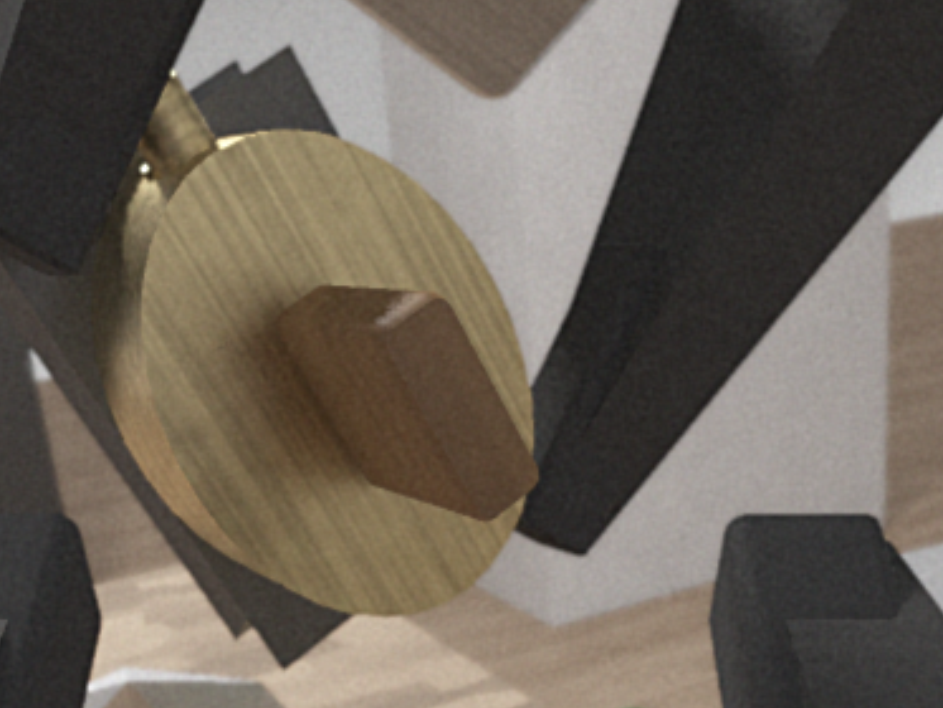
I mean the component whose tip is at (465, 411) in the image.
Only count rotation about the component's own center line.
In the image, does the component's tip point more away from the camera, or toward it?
toward
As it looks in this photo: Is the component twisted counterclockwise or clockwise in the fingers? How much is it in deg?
clockwise, 29°
